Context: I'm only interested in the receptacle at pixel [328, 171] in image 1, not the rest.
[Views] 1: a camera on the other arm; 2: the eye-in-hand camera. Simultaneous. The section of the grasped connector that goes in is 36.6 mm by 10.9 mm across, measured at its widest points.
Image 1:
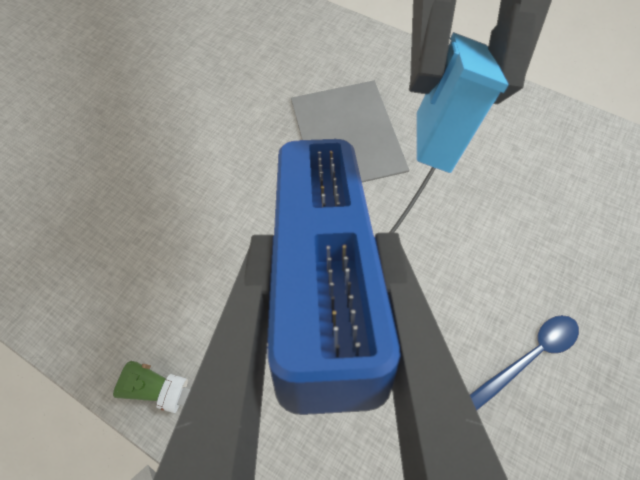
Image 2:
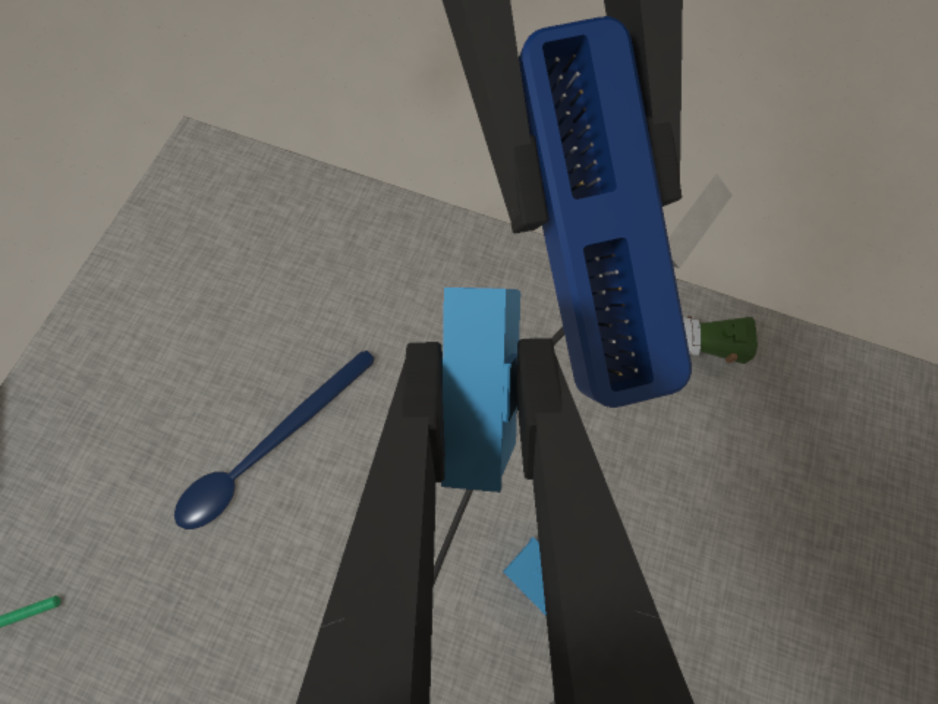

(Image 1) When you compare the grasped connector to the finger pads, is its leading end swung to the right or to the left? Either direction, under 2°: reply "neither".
left
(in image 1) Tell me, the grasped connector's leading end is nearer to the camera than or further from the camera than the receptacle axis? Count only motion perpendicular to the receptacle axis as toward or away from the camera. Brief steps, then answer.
Image 1: leading end at (431, 140), receptacle at (328, 171)
Image 2: leading end at (495, 368), receptacle at (619, 315)
Let g be the gap along the axis, d the offset away from image 1's camera, and s the offset to the right in image 1
s ≈ 32.0 mm
In image 1 it looks 9.6 mm out along the axis: 0.84 g + 0.54 d - 0.08 s = 9.6
In image 2 it looks 13.8 mm across the axis (down is positive): 1.0 d + 0.07 s = 13.8
Solving: g = 7.0 mm, d = 11.6 mm
=> further
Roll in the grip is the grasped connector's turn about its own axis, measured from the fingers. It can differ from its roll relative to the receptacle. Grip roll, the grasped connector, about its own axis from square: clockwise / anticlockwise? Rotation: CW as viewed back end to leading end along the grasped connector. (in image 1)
clockwise
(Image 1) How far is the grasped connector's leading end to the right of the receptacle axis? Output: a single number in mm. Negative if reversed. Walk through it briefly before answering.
Leading end at (431, 140), receptacle at (328, 171)
Gap along the axis ≈ 7.1 mm
Pushed straight in, it lands at (428, 159)
Its miss has a component of 98.6 px to the right
Scale that way ≈ 3.08 px/mm
Offset = 98.6 / 3.08 = 32.0 mm
=> 32.0
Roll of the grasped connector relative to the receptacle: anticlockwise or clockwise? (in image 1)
clockwise
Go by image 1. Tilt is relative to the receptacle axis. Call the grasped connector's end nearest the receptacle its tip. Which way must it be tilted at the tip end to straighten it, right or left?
right
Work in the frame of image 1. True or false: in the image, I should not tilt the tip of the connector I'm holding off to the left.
True
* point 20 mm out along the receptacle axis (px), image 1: (327, 112)
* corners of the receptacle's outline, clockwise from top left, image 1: (308, 143), (340, 142), (351, 206), (312, 208)
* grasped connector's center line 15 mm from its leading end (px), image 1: (455, 95)
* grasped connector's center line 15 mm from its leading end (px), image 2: (483, 379)
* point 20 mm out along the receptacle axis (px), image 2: (652, 317)
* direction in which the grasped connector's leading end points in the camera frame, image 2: [0.20, -0.13, 0.97]
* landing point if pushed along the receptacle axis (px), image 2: (490, 365)
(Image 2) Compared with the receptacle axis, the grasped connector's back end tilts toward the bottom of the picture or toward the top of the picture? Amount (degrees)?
3° down
